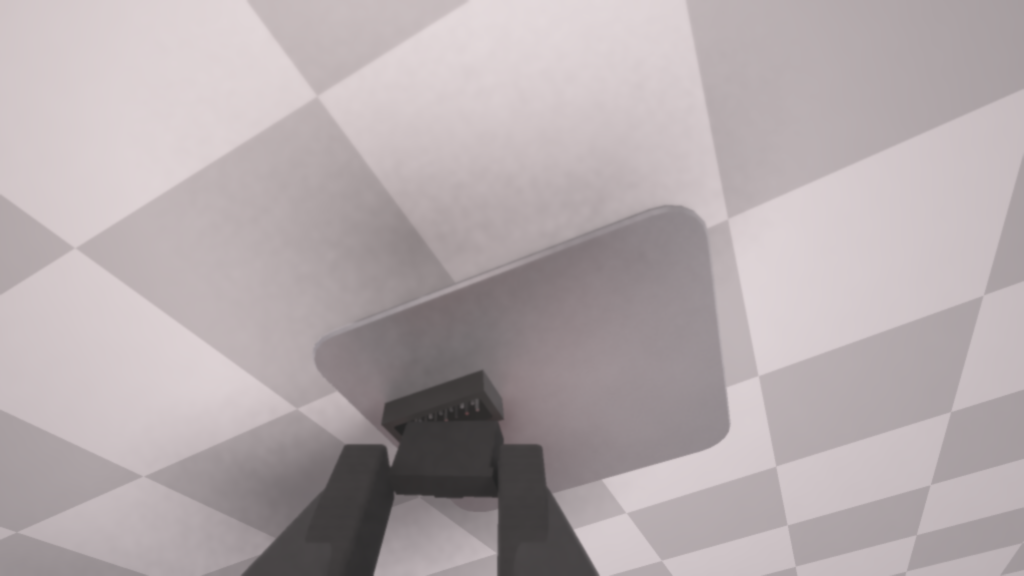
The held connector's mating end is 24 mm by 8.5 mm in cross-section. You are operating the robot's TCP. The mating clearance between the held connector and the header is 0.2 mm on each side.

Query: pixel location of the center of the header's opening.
(443, 422)
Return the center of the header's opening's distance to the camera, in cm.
11.5 cm
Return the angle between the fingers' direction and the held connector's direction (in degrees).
14°
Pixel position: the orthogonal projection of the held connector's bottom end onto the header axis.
(443, 431)
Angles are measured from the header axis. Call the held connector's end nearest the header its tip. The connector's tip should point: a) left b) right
a
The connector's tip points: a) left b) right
b
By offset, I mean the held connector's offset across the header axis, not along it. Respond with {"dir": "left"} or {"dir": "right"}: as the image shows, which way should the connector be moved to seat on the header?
{"dir": "left"}
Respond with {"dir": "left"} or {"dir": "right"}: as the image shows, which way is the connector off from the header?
{"dir": "right"}
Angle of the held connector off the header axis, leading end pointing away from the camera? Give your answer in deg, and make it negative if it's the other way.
-1
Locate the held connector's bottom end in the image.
(455, 430)
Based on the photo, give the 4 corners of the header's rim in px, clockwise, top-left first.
(392, 426), (479, 397), (493, 417), (410, 444)
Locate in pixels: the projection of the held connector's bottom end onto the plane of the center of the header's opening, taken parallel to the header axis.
(455, 421)
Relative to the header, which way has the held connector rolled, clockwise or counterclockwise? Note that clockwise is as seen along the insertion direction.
clockwise
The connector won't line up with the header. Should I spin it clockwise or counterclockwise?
Spin it 11° counterclockwise.
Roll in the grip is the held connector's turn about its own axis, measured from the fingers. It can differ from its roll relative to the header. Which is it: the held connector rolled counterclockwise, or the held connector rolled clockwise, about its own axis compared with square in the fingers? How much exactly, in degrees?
counterclockwise, 11°
